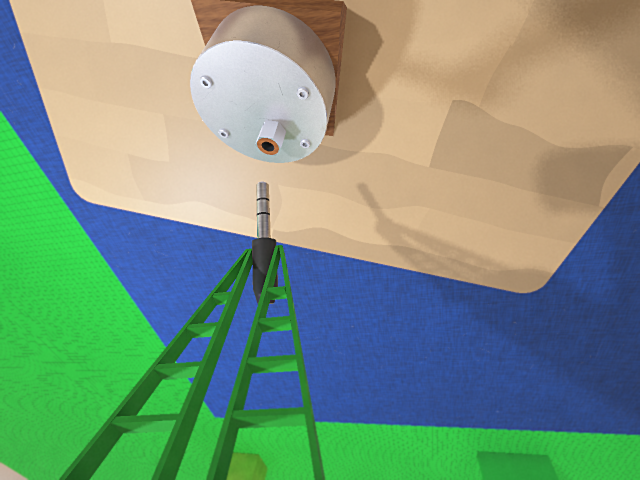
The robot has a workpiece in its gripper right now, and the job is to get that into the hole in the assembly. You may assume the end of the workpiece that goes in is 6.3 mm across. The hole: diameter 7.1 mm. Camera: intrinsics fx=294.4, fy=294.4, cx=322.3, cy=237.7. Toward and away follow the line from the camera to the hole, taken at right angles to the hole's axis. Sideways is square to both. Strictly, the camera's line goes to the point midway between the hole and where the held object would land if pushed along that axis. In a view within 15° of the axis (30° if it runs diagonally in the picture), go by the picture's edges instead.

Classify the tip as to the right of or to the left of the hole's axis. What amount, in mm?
3.4 mm right

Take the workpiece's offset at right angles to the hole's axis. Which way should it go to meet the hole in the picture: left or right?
Left

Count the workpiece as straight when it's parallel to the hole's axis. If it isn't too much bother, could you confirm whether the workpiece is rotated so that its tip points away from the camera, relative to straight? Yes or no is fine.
No

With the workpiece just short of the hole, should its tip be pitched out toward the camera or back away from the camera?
Back away from the camera

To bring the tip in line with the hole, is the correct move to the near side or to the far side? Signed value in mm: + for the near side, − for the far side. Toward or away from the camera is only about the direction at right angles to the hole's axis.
-2.0

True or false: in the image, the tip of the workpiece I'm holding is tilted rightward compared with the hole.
False

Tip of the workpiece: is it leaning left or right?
Left.
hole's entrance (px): [267, 146]
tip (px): [262, 183]
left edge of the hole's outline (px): [261, 144]
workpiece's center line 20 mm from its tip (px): [263, 221]
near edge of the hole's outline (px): [269, 142]
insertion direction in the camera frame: [0.16, -0.86, 0.48]
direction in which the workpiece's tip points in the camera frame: [-0.08, -0.96, 0.26]
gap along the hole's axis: 26.1 mm
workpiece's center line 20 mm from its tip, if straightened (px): [251, 216]
